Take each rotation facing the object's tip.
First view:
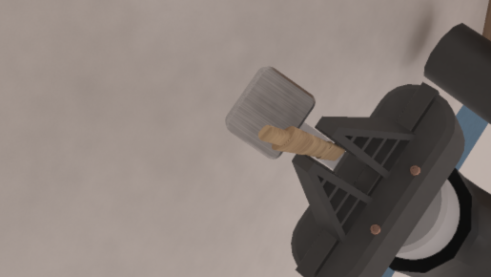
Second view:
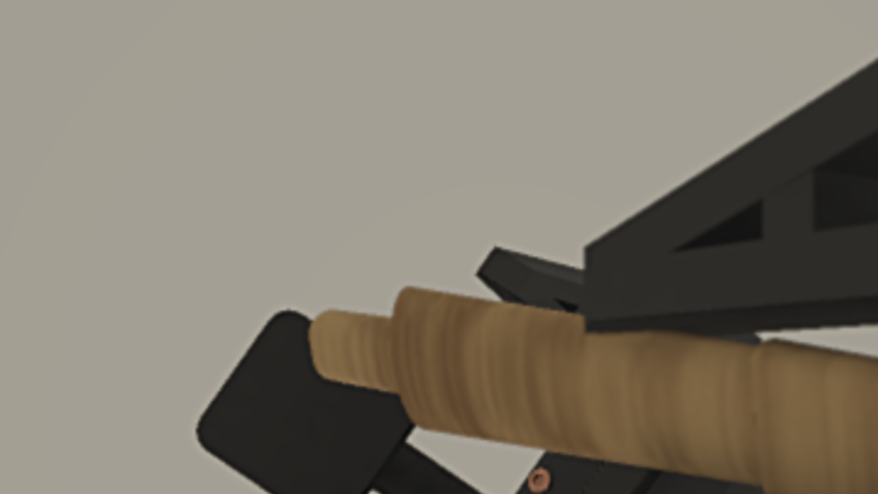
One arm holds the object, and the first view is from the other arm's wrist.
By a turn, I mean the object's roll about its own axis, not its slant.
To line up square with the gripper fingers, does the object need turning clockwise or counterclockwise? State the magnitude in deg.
counterclockwise, 14 deg
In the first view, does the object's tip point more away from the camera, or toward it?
toward
